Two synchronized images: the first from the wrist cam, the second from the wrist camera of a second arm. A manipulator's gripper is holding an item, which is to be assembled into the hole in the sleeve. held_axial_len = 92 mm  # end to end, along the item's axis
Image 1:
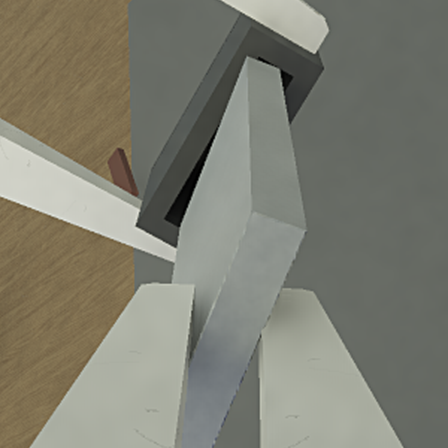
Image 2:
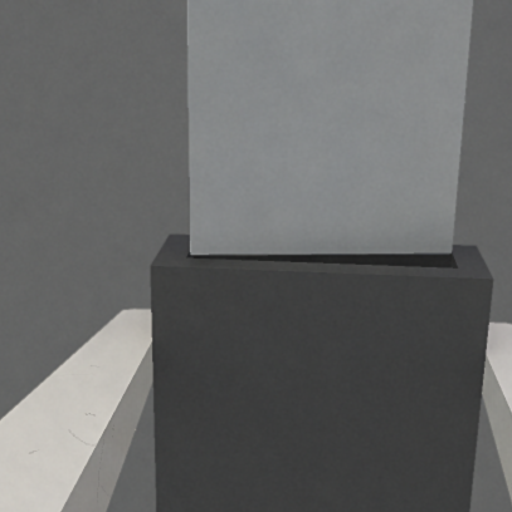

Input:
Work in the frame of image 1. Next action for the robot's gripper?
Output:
Turn the item 9° clockwise, as seen from its rear end. Then slide it straight in.
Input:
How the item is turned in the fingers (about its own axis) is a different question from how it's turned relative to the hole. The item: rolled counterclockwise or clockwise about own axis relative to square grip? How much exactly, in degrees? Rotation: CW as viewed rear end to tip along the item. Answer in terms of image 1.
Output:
clockwise, 19°
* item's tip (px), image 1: [228, 149]
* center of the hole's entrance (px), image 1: [227, 149]
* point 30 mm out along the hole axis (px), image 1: [224, 196]
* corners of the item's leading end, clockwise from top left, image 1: [246, 55], [279, 68], [211, 238], [180, 226]
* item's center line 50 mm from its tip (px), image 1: [225, 237]
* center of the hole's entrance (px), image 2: [322, 255]
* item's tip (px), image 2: [320, 248]
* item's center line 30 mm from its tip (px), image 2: [328, 24]
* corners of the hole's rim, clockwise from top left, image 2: [193, 242], [451, 252], [458, 268], [186, 257]
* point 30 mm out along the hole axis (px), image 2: [331, 31]
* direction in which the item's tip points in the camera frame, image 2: [-0.04, 0.94, 0.33]
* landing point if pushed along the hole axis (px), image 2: [320, 254]
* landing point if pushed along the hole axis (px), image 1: [228, 148]
